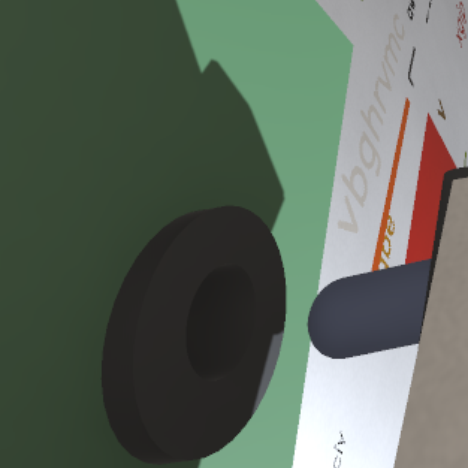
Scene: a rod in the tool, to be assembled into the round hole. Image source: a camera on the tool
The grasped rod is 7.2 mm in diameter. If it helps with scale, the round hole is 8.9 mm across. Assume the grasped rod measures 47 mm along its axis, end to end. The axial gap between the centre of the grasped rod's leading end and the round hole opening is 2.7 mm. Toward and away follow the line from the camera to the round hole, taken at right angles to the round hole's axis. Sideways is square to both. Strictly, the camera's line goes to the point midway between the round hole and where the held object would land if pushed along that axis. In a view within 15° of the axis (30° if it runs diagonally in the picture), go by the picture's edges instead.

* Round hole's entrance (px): (223, 319)
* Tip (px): (313, 323)
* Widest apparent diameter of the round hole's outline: 119 px
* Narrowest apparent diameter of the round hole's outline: 66 px
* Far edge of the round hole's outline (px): (255, 314)
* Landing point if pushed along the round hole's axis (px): (289, 327)
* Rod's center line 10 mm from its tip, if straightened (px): (403, 309)
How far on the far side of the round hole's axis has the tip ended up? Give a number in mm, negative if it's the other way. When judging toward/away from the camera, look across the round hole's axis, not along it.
10.2
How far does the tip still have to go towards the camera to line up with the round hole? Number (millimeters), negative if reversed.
10.2
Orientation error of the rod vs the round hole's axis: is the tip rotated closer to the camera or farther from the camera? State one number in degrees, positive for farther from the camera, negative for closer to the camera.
-1
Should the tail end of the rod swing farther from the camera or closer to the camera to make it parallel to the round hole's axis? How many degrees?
Closer, 1°
